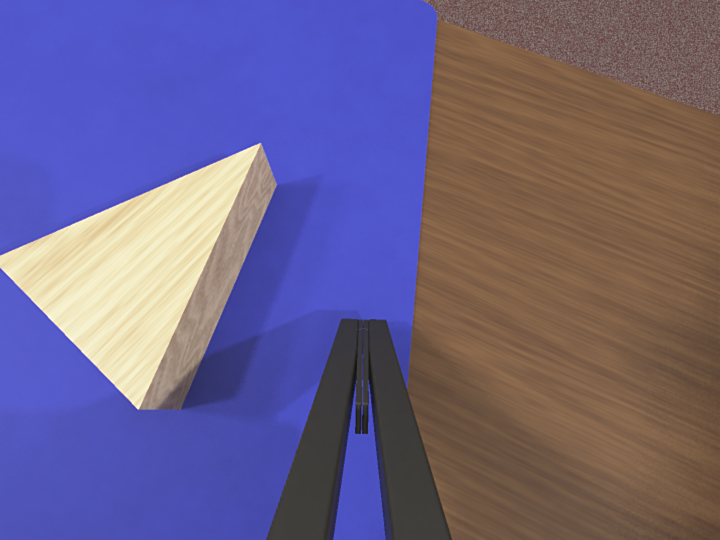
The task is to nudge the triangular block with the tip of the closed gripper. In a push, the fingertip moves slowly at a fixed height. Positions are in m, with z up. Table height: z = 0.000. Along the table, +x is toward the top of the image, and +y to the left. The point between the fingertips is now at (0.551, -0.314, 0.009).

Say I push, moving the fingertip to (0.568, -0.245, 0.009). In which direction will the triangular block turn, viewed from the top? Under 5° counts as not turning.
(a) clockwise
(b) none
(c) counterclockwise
b

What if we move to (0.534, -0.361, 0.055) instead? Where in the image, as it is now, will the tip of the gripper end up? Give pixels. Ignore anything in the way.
(561, 367)
